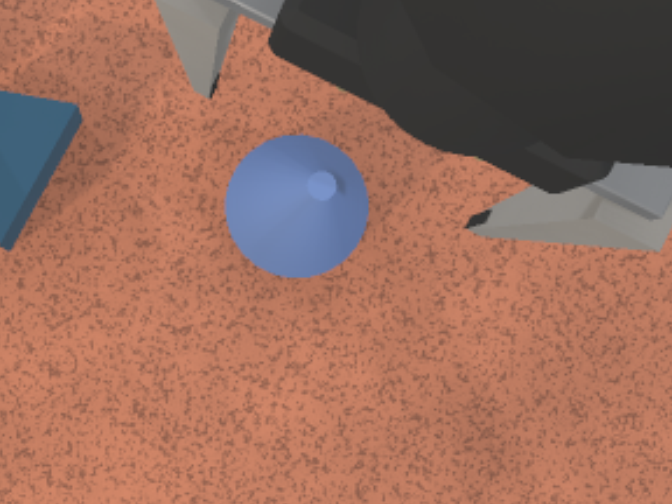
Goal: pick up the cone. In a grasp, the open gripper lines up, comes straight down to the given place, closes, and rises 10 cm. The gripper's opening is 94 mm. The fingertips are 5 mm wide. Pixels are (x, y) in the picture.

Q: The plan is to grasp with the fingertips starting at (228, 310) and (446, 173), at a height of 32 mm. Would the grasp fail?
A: Yes
